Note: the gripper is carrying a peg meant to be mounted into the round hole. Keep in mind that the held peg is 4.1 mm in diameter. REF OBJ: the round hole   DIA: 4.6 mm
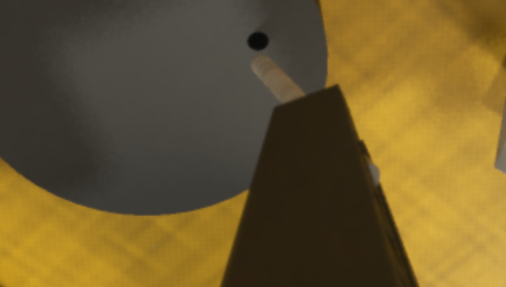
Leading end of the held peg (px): (260, 63)
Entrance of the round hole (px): (258, 41)
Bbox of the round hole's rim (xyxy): [247, 31, 268, 50]
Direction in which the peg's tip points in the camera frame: [-0.29, -0.16, 0.94]
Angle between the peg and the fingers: 19.6°
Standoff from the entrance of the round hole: 10.0 mm
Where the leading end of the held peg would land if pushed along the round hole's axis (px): (259, 39)
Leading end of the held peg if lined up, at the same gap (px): (258, 65)

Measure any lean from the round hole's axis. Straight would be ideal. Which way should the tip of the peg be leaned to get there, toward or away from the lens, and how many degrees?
Toward the lens, 14.7°

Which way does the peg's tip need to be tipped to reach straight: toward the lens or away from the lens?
Toward the lens, by 14.7°.

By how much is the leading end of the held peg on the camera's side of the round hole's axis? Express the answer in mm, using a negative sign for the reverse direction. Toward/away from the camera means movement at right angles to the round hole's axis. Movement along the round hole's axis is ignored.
0.3

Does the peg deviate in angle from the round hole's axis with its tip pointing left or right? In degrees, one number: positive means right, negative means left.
-13.1
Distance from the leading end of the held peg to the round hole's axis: 0.5 mm
